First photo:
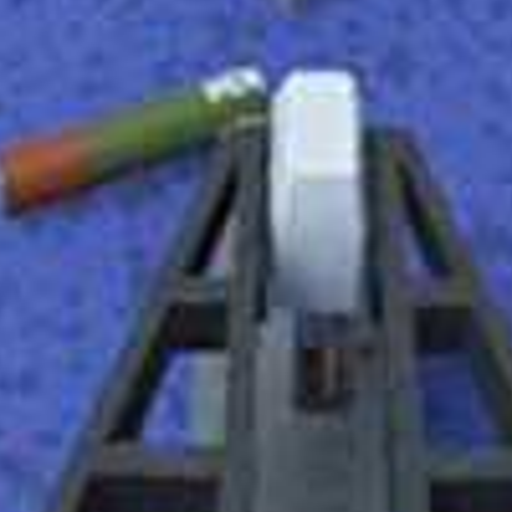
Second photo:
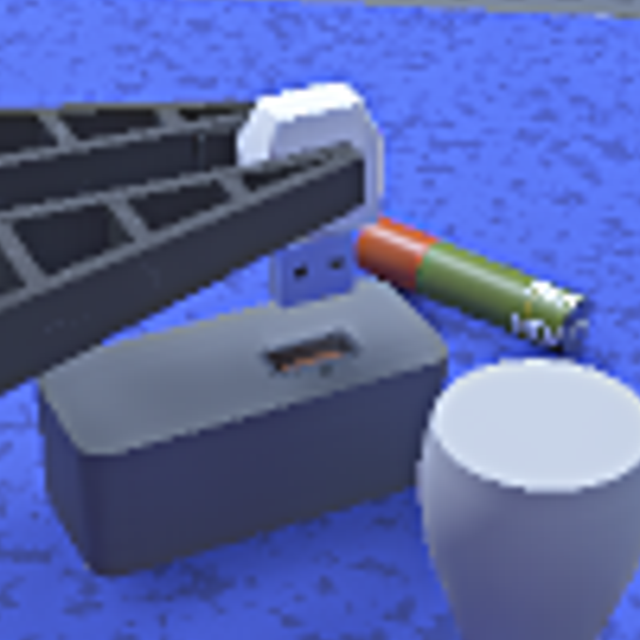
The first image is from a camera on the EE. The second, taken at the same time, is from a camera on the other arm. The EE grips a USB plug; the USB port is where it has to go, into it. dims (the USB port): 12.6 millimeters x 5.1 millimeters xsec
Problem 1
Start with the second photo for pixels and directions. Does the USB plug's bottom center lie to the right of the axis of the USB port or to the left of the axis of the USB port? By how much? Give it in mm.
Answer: 0 mm

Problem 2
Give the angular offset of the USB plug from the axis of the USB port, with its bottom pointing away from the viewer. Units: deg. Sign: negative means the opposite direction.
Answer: 0.0

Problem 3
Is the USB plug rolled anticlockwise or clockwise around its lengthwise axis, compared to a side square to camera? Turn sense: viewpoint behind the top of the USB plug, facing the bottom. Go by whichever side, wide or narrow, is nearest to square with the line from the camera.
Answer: Anticlockwise

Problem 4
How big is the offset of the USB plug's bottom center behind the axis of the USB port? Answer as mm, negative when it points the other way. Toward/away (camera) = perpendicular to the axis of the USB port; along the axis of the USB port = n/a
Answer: 2

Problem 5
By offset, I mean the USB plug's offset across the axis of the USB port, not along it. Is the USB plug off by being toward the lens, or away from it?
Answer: Away from the lens, 2 mm.

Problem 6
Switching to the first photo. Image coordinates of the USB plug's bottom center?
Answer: (313, 299)

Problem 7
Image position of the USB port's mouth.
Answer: (322, 352)

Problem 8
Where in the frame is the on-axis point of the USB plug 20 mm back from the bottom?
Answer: (317, 191)

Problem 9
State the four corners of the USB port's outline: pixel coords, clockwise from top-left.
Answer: (302, 303), (342, 303), (345, 405), (301, 405)

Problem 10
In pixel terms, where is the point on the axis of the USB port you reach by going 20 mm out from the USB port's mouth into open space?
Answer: (327, 252)

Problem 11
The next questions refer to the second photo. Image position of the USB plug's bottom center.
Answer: (312, 293)

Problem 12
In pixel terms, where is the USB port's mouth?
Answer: (310, 353)

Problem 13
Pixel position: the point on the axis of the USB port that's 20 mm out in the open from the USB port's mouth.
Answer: (309, 236)

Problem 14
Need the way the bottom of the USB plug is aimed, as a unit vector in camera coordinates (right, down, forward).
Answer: [-0.01, 0.84, 0.55]

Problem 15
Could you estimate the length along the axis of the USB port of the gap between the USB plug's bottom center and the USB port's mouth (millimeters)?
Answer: 9

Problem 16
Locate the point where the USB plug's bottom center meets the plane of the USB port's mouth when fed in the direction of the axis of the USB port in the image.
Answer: (312, 347)

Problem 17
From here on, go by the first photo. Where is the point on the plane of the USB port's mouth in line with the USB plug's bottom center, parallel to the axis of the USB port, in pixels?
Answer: (312, 344)

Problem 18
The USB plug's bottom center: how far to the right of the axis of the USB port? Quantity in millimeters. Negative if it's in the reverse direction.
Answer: -1
